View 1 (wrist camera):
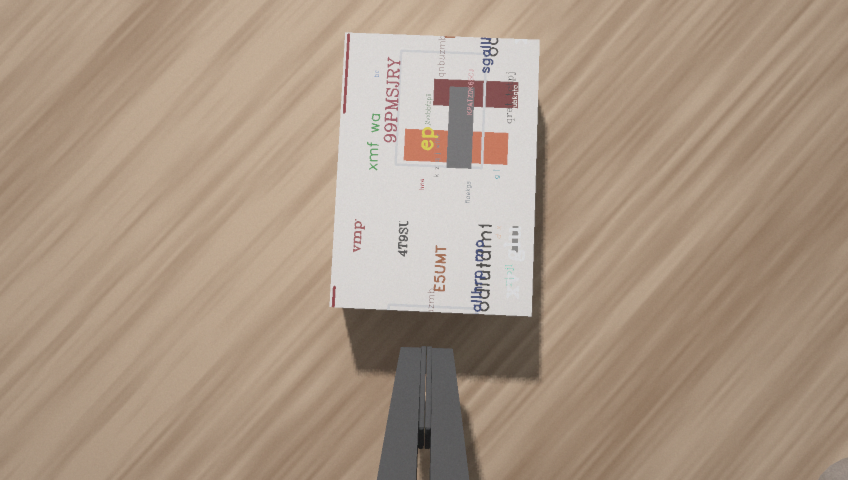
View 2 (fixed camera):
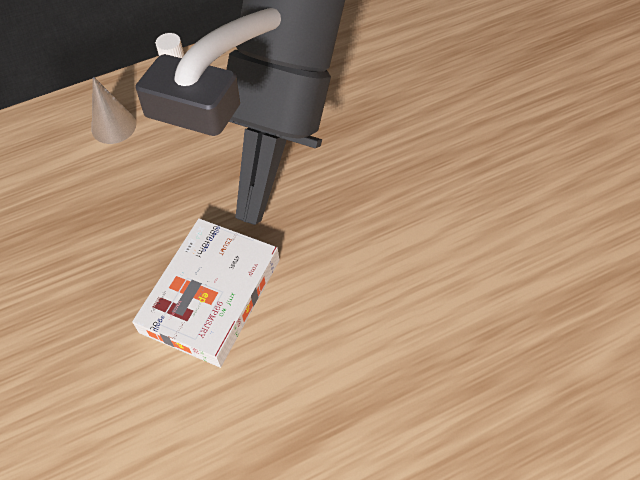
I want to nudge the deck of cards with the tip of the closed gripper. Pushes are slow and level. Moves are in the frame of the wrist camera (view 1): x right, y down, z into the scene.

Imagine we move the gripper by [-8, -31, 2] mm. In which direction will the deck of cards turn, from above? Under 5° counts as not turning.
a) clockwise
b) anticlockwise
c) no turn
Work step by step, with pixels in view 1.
The push goes from [426, 356] to [402, 268].
In view 1, it goes mostly up.
The center of mass is at [435, 176].
The push's line passes left of the center of mass.
Pushing up, left of the center of mass, turns it clockwise.
Answer: a
